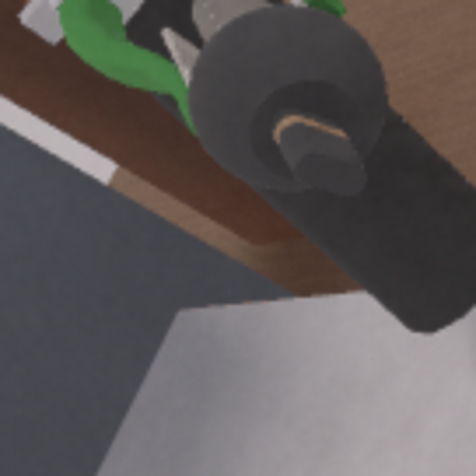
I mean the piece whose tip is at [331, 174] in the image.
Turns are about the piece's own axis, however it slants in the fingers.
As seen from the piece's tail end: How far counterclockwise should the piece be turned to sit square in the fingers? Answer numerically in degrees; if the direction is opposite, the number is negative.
14

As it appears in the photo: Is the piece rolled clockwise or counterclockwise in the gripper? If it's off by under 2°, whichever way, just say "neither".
counterclockwise

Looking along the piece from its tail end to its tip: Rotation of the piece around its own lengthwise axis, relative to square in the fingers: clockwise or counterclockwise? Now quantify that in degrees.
clockwise, 14°

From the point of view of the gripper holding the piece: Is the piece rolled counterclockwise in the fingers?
no
